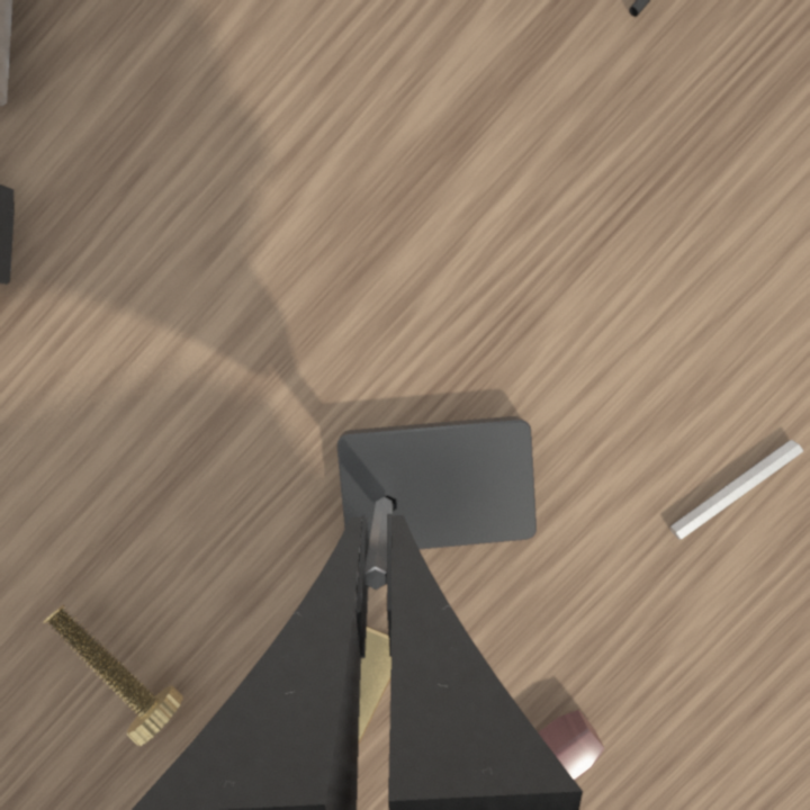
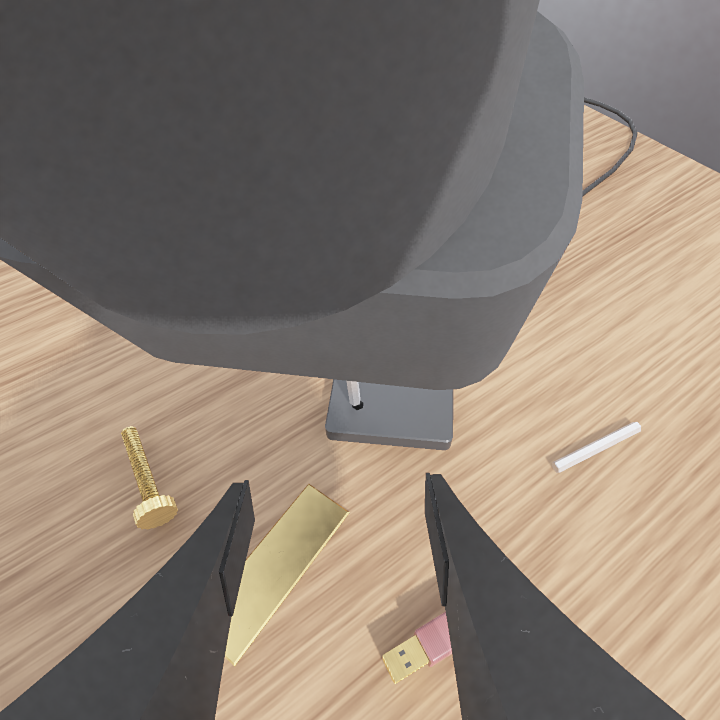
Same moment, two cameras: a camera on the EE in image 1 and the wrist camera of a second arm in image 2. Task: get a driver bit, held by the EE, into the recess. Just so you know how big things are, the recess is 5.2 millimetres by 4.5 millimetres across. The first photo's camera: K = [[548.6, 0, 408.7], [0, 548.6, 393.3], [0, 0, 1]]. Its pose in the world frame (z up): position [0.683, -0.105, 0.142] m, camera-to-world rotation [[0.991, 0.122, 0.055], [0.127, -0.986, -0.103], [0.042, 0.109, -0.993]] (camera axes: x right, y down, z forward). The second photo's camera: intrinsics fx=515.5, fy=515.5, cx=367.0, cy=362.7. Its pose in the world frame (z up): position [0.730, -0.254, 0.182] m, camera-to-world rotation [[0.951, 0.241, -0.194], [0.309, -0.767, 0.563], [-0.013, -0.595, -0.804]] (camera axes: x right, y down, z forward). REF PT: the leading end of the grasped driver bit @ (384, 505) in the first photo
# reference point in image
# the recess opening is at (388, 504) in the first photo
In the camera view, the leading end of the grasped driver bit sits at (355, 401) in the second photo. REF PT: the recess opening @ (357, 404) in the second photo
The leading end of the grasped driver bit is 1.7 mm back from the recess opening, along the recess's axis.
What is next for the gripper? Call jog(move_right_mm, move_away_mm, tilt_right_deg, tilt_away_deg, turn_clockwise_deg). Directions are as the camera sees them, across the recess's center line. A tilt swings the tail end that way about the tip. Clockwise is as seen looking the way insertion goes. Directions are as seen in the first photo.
jog(1.1, 0.3, 2, -1, -2)
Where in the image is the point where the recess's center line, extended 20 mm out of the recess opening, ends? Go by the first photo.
(388, 532)
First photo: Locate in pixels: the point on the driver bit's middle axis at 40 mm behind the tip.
(376, 575)
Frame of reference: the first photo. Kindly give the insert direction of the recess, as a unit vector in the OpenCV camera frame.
[-0.04, -0.11, 0.99]
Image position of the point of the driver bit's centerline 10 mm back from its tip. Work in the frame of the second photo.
(353, 388)
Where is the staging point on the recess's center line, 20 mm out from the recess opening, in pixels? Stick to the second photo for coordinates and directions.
(356, 376)
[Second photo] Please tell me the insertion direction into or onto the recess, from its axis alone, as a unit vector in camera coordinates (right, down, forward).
[0.01, 0.59, 0.80]
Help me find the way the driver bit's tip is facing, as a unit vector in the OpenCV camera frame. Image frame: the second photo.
[0.05, 0.59, 0.81]
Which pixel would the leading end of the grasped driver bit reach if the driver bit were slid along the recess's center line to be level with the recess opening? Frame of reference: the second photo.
(355, 403)
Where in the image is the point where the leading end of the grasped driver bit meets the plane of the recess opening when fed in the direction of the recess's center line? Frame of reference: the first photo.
(384, 503)
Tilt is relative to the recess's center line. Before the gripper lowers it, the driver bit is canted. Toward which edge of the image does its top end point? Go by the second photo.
Left
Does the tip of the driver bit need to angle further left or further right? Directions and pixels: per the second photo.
Further left
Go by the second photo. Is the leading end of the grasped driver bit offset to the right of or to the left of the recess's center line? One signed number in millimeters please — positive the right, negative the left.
-1.0
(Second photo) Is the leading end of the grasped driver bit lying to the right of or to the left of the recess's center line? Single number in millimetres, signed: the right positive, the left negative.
-1.0
